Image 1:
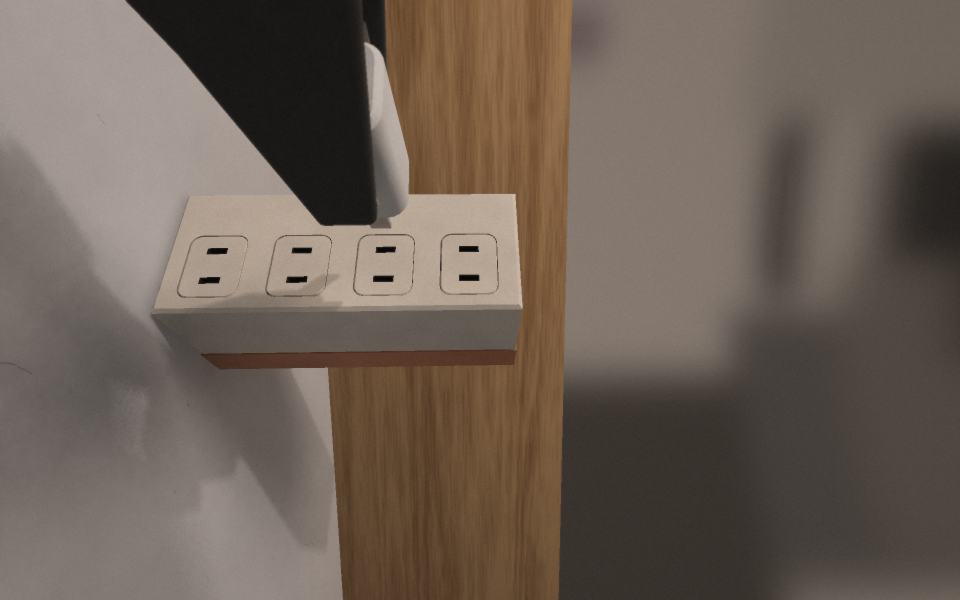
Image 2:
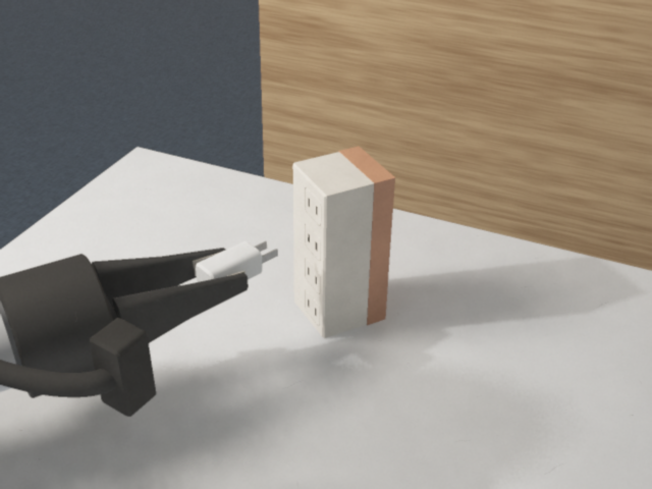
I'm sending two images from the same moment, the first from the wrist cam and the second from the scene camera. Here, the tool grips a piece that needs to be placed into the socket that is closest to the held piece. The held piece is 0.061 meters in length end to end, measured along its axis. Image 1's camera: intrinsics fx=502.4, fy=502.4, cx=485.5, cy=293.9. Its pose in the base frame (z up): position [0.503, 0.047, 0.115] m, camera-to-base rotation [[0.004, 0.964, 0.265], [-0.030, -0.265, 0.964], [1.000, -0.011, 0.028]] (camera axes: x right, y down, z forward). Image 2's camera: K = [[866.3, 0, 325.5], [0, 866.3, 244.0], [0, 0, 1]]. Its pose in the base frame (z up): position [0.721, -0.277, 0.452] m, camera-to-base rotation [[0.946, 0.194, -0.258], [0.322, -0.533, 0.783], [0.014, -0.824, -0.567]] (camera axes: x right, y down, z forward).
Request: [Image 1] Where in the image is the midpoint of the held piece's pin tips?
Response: (382, 207)
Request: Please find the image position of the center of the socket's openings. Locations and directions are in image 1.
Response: (384, 263)
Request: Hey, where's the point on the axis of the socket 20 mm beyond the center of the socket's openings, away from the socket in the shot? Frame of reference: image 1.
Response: (375, 233)
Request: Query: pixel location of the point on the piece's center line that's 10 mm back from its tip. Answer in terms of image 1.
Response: (376, 194)
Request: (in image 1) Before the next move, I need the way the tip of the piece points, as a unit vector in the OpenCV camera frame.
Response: [-0.02, 0.24, 0.97]
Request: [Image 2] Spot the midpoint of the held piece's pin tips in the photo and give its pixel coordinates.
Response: (272, 248)
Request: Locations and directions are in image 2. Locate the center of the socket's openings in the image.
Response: (312, 242)
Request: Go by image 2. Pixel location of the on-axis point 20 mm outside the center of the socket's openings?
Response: (288, 248)
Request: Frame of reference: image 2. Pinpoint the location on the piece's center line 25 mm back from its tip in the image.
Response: (245, 261)
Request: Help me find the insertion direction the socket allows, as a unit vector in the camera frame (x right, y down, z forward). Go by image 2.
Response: [0.89, -0.25, 0.39]
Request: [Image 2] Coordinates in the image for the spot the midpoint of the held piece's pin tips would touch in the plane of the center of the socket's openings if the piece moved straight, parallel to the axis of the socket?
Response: (312, 237)
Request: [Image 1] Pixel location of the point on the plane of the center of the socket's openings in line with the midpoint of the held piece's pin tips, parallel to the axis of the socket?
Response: (396, 262)
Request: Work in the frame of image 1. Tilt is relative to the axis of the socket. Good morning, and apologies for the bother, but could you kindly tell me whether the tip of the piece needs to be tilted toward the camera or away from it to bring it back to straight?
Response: Toward
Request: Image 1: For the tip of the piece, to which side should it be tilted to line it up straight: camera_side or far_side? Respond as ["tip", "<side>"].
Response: ["tip", "camera_side"]
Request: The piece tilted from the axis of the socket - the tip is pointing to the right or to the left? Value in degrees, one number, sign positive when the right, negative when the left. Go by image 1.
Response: 4.2
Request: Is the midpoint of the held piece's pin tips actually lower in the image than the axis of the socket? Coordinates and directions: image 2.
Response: no
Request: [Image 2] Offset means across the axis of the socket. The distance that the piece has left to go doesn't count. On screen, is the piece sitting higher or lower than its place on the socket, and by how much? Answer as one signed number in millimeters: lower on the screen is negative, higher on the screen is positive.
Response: +3.8 mm
